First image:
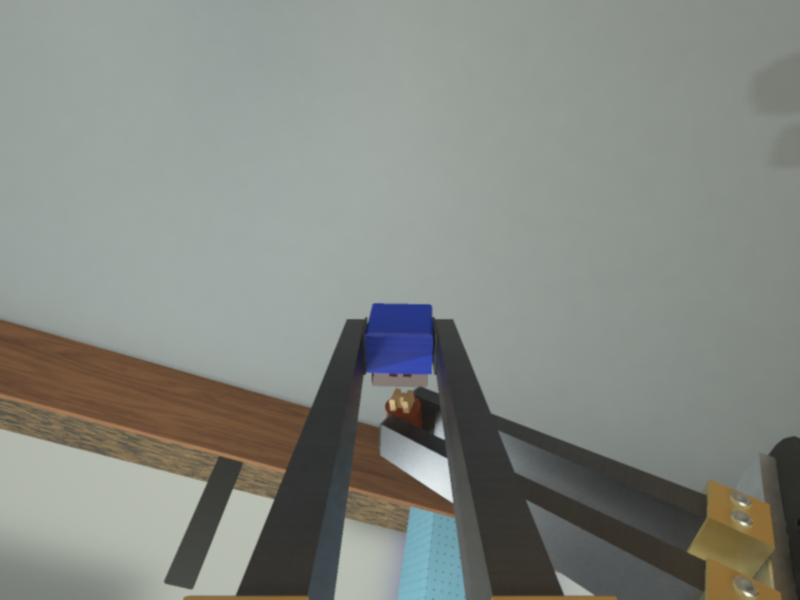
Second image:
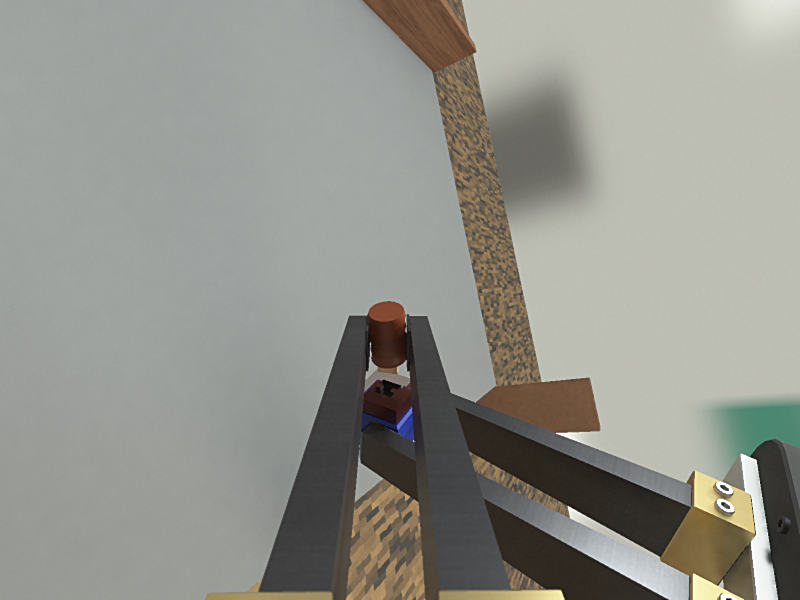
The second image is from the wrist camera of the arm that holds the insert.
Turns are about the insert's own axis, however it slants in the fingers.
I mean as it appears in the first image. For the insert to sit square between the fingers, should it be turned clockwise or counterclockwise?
Clockwise
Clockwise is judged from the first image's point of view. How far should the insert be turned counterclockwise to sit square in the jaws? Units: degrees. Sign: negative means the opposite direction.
-14.5
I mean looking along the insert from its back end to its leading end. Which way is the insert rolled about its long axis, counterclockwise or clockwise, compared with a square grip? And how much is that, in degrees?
Clockwise, 14.5 degrees
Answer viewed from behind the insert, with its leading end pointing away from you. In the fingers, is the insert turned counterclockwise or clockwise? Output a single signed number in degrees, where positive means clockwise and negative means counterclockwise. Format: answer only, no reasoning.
14.5
